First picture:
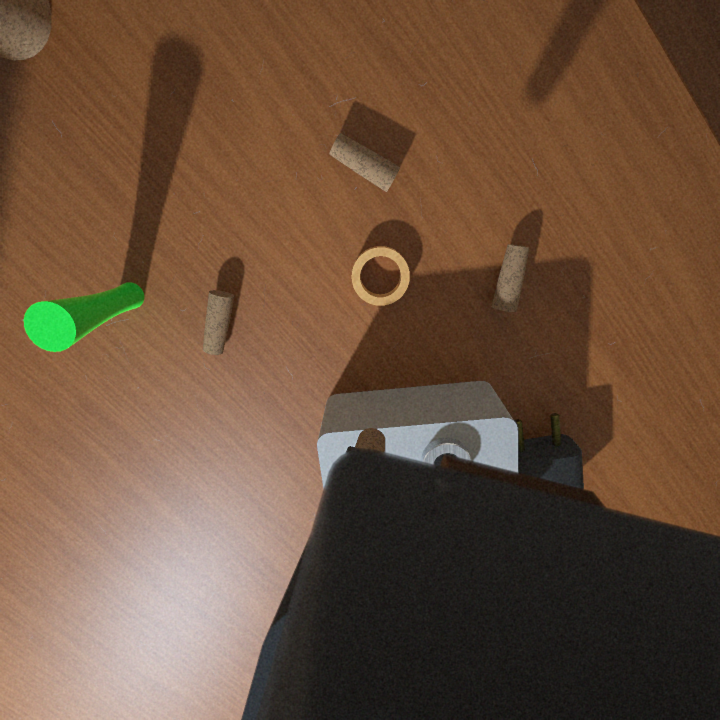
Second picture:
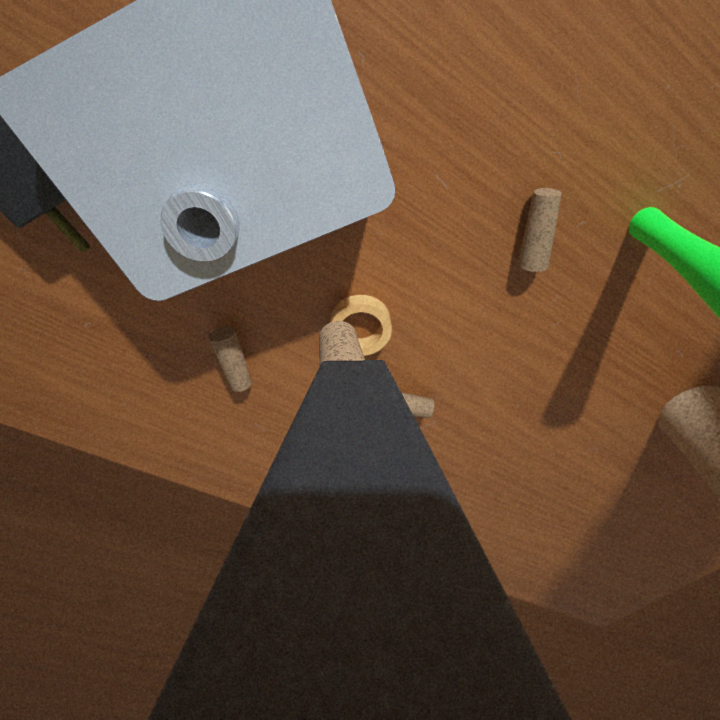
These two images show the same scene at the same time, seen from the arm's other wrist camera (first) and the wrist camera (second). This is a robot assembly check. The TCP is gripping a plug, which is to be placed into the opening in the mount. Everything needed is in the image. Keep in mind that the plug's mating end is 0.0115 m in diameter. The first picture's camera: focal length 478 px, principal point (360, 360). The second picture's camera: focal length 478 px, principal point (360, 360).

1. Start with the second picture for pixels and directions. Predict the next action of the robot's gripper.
Tilt the plug's rear end 4° to the left and 4° away from the viewer, pivoting on its leading end. Move the plug 44.2 mm to the left and 4.1 mm toward the viewer. Then push it straight in.
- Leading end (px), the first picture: (371, 440)
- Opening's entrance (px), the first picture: (447, 465)
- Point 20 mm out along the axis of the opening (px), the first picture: (454, 491)
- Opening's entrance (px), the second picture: (198, 228)
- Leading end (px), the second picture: (337, 337)
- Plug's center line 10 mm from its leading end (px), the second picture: (341, 358)
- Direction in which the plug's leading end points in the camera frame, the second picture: [-0.13, -0.56, 0.82]
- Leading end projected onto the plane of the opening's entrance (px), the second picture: (337, 281)
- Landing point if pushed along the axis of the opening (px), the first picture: (371, 405)
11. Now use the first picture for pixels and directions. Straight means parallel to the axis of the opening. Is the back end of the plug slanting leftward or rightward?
It slants leftward.
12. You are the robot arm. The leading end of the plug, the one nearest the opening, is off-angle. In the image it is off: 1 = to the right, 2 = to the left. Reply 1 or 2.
1
